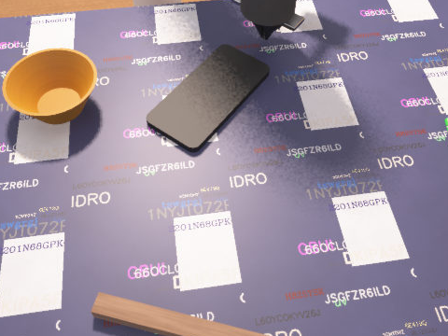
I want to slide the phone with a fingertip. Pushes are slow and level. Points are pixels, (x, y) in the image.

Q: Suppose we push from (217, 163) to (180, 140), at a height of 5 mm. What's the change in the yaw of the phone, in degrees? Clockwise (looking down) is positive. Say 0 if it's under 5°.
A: 13
